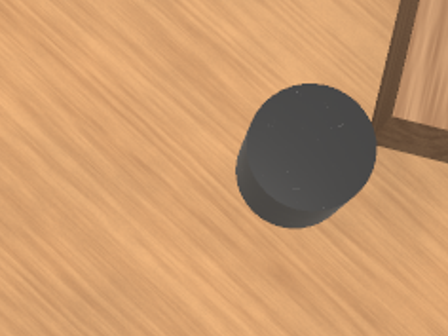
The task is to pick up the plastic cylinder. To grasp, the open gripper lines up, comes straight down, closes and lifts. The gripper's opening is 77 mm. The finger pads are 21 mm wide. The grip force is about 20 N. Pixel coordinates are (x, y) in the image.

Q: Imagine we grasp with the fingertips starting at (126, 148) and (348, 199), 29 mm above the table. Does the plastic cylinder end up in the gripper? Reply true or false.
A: false
